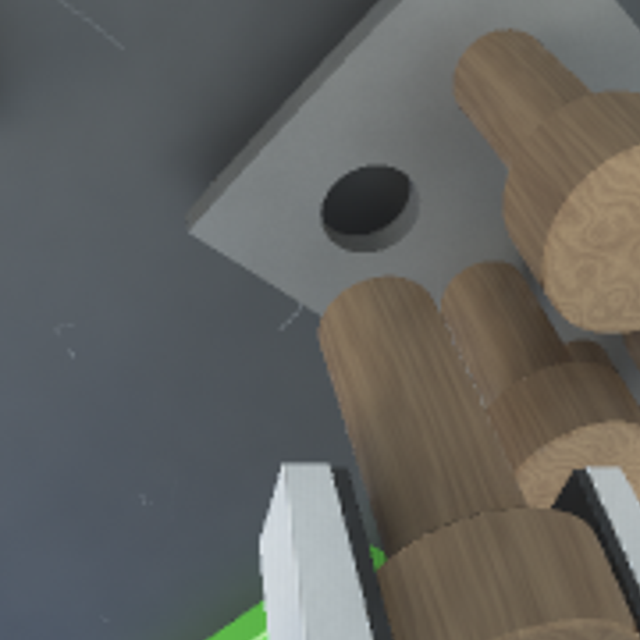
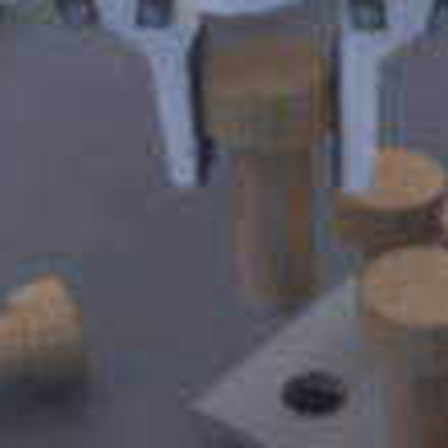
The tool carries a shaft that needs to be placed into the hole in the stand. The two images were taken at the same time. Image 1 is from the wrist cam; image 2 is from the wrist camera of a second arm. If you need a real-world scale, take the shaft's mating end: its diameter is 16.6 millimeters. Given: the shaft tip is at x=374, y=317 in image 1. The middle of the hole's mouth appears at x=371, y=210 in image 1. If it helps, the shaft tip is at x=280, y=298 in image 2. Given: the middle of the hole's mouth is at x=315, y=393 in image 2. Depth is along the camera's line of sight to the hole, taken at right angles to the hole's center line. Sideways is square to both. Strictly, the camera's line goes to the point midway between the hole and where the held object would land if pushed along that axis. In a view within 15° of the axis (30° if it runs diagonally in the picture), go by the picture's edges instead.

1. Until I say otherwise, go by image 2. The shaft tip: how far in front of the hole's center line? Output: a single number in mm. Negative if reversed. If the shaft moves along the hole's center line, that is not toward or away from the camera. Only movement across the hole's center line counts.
-0.8
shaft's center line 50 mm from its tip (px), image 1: x=489, y=627
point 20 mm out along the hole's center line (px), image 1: x=406, y=281
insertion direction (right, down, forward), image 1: [-0.07, -0.72, 0.69]
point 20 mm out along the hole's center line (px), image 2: x=313, y=329
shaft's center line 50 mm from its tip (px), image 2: x=270, y=103
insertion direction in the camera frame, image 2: [-0.02, 0.80, 0.59]
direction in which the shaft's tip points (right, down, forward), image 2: [-0.02, 0.80, 0.59]
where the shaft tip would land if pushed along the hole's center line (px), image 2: x=285, y=392
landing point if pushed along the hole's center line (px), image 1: x=328, y=208
